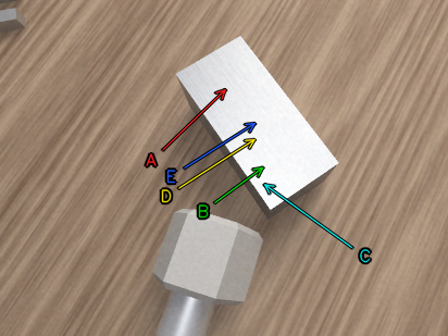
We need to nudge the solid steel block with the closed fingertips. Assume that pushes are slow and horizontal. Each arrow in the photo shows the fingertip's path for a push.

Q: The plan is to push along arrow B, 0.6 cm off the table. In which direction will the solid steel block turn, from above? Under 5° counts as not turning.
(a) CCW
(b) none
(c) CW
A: a

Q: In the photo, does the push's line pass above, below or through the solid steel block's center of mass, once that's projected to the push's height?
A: Below it

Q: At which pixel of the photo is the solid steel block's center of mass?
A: (254, 131)

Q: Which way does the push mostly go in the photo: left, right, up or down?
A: right

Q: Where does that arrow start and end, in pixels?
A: From (214, 202) to (262, 167)
